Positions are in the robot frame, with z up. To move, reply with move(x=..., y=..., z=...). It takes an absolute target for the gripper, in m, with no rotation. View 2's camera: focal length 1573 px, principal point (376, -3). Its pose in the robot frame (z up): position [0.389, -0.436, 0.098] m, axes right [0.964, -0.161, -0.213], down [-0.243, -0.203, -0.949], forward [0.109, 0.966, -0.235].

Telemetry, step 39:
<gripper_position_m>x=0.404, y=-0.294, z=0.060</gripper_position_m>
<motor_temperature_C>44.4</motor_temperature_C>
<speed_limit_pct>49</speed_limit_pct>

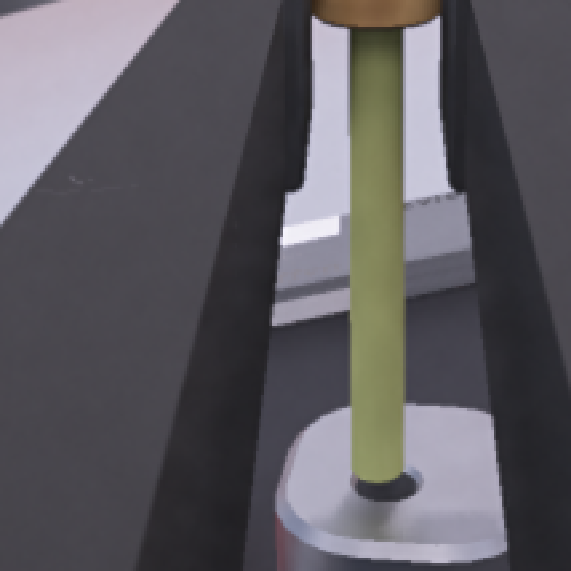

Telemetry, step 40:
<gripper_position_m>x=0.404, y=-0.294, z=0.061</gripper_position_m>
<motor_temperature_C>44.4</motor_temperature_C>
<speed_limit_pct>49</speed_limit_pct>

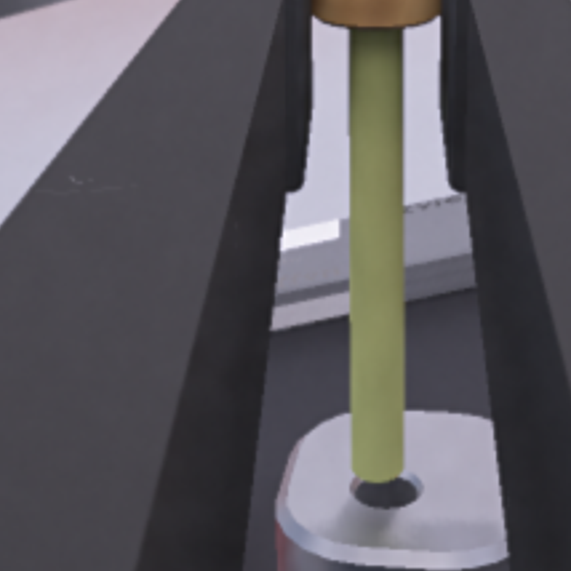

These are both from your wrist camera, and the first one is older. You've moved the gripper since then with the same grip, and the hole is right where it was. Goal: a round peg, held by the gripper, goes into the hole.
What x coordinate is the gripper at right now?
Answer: 0.404
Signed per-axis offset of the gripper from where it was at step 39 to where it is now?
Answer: x=0.000, y=0.000, z=0.001
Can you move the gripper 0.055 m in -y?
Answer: move(x=0.404, y=-0.349, z=0.061)
